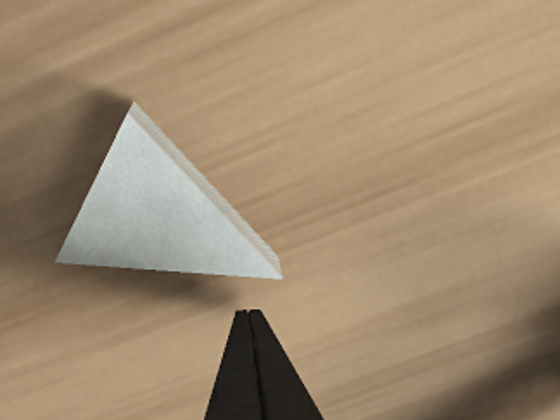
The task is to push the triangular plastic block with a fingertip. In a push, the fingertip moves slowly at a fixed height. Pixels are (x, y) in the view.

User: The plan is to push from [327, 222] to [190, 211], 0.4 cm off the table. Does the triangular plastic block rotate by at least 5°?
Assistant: Yes
